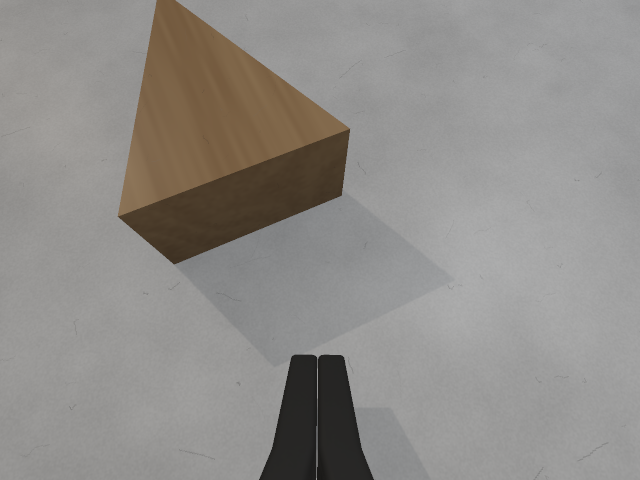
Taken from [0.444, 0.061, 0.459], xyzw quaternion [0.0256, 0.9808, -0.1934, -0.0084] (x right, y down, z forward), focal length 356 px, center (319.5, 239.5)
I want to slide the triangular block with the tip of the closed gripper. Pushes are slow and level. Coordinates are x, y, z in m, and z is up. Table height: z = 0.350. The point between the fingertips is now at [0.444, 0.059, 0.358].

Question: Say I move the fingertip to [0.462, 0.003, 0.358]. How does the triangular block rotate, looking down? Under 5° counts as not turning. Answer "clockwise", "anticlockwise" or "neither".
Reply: neither

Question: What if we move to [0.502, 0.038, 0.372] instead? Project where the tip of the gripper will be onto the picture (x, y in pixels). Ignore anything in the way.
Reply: [75, 298]

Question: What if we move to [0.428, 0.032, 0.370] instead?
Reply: [373, 264]
